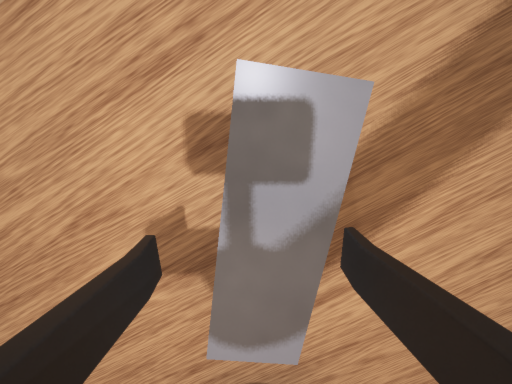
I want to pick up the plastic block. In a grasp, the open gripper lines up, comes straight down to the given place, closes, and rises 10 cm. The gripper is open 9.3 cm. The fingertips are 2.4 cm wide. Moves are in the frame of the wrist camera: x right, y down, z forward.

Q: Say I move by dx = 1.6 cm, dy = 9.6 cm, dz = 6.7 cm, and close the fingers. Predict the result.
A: It slips out as the fingers close.
